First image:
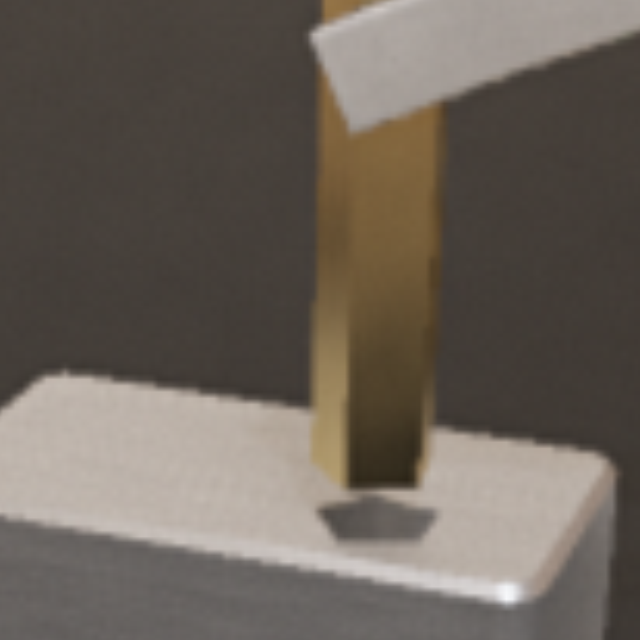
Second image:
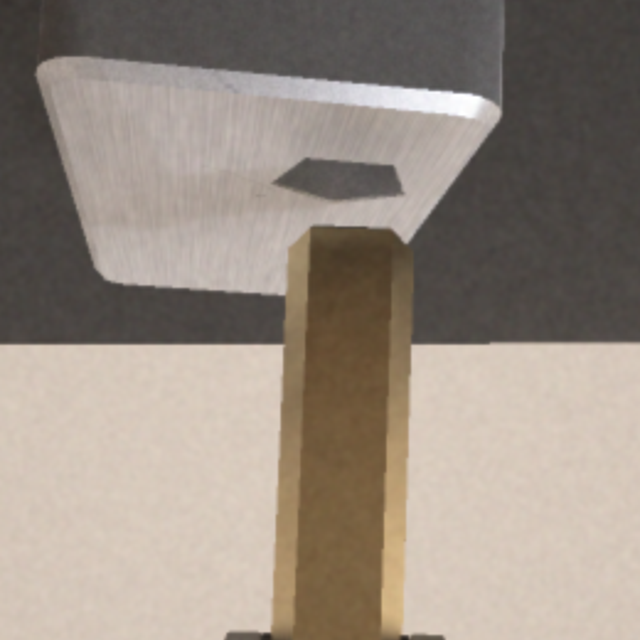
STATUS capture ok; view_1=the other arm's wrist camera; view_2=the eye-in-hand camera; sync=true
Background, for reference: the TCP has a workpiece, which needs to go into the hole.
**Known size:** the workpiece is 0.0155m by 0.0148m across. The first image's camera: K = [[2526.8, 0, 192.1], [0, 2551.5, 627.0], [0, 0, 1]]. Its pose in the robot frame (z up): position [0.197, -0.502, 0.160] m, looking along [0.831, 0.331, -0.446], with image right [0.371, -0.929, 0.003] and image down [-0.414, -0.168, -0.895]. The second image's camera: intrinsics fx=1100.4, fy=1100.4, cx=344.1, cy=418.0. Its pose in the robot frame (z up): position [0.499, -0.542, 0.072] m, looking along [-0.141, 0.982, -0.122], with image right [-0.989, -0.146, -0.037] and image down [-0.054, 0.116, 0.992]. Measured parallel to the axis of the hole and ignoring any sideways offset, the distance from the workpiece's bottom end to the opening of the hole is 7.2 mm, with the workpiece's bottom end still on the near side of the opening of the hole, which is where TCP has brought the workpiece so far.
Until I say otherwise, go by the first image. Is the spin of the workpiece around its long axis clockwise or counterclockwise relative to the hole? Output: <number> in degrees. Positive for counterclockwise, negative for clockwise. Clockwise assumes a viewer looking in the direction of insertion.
8

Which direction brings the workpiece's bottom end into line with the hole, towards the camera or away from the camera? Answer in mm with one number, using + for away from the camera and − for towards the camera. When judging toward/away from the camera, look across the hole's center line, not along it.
1.4

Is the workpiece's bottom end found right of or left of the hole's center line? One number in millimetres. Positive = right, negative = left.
-0.7

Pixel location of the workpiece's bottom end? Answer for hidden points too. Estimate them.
(374, 471)

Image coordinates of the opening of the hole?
(377, 519)

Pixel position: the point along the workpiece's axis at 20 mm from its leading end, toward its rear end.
(379, 320)

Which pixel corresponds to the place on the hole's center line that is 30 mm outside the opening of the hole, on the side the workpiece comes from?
(386, 295)

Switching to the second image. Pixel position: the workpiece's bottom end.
(351, 241)

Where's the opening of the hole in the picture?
(341, 182)

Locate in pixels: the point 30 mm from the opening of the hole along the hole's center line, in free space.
(332, 427)

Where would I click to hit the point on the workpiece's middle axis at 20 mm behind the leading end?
(345, 405)

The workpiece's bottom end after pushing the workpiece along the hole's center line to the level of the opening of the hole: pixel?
(353, 183)

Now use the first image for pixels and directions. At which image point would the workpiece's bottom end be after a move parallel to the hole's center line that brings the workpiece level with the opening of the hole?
(372, 523)
